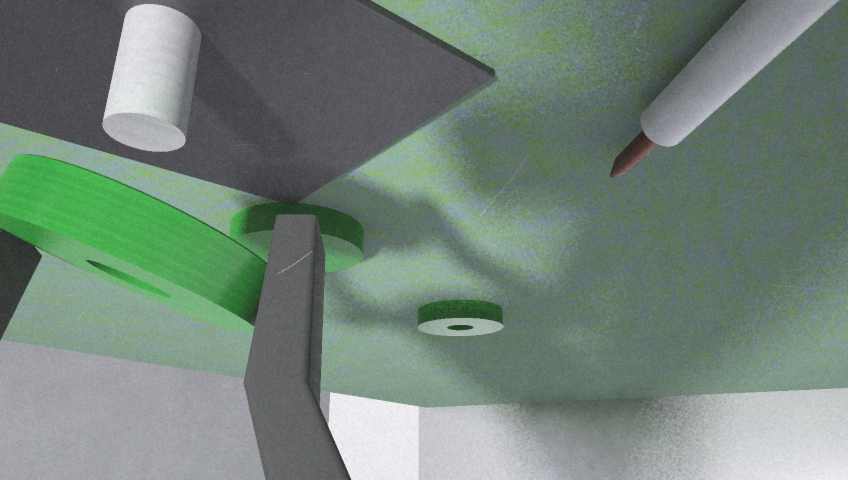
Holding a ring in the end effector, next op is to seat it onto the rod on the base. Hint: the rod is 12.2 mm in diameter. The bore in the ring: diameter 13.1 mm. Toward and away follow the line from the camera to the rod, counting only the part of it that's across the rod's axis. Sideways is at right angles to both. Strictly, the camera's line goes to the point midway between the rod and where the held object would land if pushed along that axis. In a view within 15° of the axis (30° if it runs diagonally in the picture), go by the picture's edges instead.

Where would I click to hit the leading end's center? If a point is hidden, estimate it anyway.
(157,229)

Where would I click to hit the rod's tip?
(144,133)

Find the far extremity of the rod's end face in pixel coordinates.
(142,149)

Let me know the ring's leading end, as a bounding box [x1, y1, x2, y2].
[14, 153, 282, 286]

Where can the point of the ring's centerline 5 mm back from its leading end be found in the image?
(141,257)

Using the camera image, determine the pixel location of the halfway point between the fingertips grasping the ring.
(154,237)

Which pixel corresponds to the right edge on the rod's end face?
(185,141)

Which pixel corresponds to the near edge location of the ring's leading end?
(156,197)

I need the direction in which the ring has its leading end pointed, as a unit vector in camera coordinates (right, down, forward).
[0.35, -0.88, 0.32]

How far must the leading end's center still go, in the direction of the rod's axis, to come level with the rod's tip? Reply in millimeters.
15 mm

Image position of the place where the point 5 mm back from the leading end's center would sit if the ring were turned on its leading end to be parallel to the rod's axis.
(152,259)

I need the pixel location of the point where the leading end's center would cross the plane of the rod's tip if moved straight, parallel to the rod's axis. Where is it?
(170,146)

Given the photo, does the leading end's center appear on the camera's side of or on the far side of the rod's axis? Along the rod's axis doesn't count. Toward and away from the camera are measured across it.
far side

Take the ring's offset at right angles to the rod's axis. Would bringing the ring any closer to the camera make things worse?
No

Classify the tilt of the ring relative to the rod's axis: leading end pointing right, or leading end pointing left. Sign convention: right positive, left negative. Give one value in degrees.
18

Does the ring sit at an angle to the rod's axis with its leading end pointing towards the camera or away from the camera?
towards

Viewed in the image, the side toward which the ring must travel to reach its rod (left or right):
Left

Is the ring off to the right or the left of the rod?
It's off to the right.
